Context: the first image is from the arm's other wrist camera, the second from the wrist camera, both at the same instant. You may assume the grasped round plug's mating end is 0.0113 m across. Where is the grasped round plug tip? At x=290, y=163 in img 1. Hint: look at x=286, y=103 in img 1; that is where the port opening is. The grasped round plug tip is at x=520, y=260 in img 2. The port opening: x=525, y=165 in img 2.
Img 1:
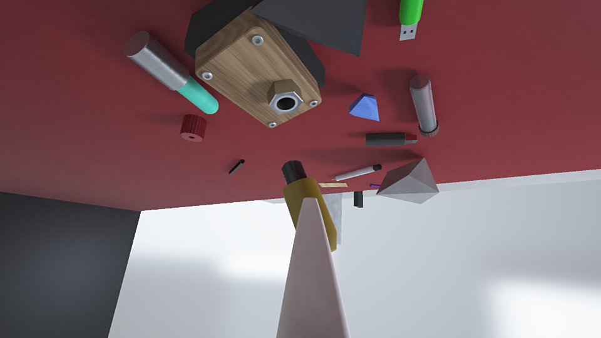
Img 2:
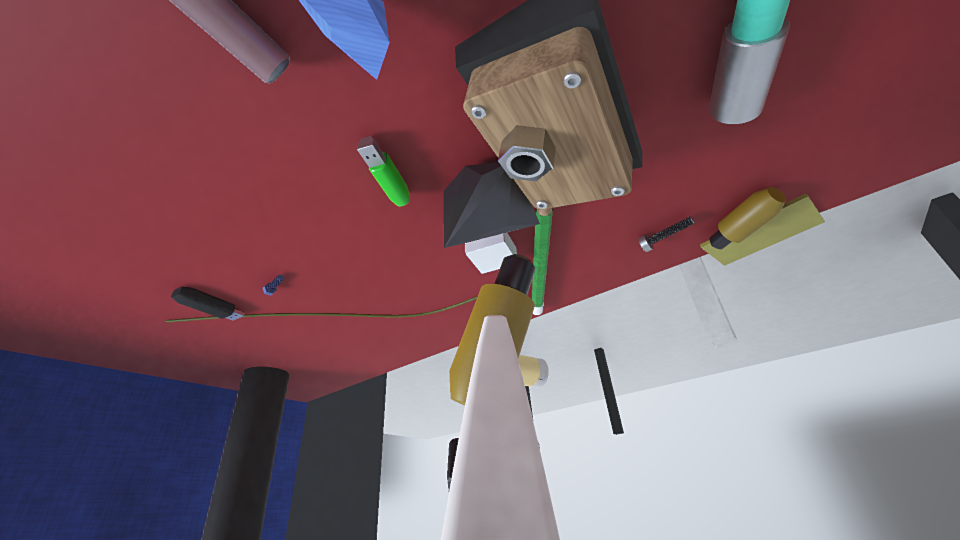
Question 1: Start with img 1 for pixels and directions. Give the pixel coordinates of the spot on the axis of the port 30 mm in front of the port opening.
x=293, y=145

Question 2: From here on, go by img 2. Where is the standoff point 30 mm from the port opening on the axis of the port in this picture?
x=514, y=233

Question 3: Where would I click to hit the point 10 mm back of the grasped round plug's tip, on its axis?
x=511, y=286

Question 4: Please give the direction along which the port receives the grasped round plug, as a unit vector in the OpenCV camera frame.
[0.17, -0.90, 0.41]

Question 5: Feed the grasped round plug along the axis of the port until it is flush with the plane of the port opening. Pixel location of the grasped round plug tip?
x=534, y=165

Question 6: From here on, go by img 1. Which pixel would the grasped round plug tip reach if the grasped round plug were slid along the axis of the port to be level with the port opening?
x=280, y=105

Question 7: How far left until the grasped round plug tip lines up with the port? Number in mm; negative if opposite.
-3.3

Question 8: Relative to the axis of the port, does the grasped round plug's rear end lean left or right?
right

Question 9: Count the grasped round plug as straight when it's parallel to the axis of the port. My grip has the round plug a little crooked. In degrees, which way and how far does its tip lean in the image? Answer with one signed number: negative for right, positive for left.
10.1°

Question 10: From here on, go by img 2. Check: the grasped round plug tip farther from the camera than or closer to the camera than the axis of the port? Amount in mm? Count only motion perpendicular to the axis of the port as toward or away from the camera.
0.7 mm closer

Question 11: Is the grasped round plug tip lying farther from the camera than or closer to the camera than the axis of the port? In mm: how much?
0.7 mm closer

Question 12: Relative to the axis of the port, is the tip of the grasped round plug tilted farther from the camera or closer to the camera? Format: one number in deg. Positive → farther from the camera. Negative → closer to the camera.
-0.4
